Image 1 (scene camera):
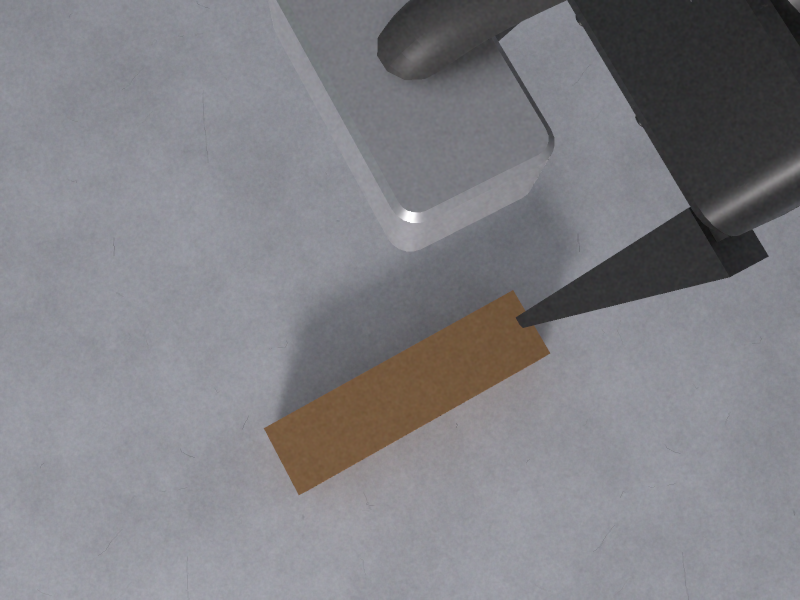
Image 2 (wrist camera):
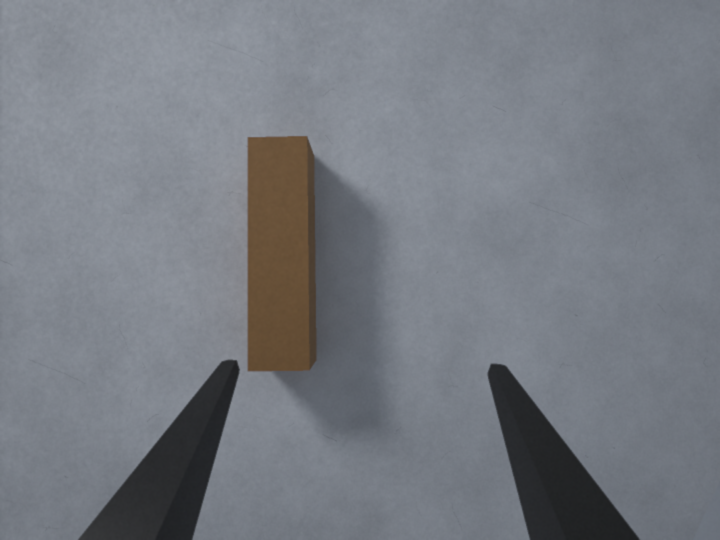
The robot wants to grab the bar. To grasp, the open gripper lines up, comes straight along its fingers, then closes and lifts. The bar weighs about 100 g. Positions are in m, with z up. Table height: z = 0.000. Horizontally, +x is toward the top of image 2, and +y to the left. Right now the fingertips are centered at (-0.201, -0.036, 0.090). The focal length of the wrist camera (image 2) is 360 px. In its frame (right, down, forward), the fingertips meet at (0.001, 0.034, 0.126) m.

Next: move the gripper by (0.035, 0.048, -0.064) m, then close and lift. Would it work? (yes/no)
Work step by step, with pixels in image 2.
Open fingertips: (192, 274) and (356, 276)
Their height above the table: 0.026 m
Way in: clear.
The fingers overlap it by 0.005 m from their tips.
Width at the pads: 0.032 m
Once gripped, the pads press on it head-on.
Weight: about 100 g
Center of mass: (283, 254)
The pads can hold that.
Answer: yes

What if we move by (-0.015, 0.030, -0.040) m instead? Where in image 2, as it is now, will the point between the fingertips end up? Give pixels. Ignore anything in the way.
(298, 381)

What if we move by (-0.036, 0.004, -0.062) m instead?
(355, 411)

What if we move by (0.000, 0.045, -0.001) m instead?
(237, 365)

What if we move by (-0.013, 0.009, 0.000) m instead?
(337, 404)
